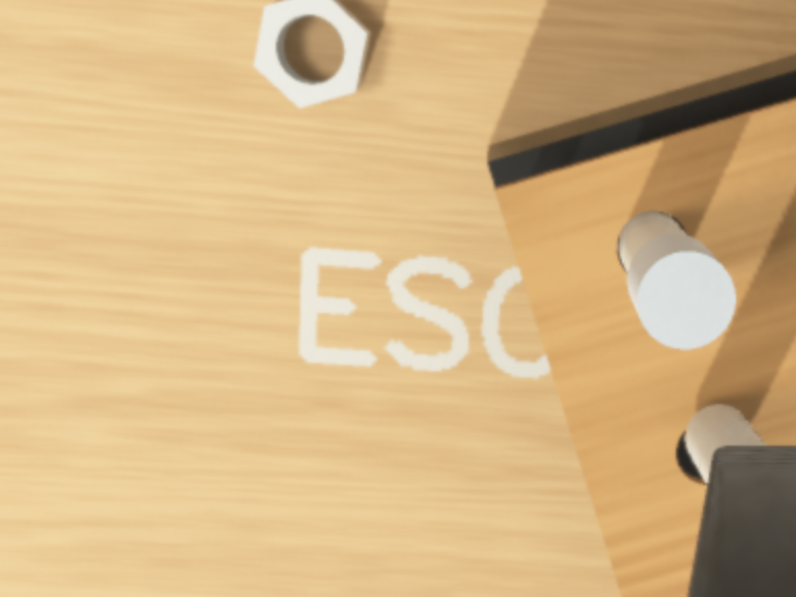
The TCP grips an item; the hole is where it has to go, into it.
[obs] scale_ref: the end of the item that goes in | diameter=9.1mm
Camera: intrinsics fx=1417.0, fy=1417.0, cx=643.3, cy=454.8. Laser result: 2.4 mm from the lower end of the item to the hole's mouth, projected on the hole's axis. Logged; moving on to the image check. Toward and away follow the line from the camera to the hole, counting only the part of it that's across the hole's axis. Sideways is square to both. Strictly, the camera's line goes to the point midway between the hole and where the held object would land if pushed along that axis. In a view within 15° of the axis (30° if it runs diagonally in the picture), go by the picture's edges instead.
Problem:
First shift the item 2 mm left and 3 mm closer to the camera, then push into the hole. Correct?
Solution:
Not yet. That move goes the wrong way. Move the item 2 mm left and 3 mm farther from the camera. Then push it straight in.
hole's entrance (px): (710, 452)
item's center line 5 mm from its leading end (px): (722, 443)
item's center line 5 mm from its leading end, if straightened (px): (722, 445)
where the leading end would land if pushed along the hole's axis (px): (714, 429)
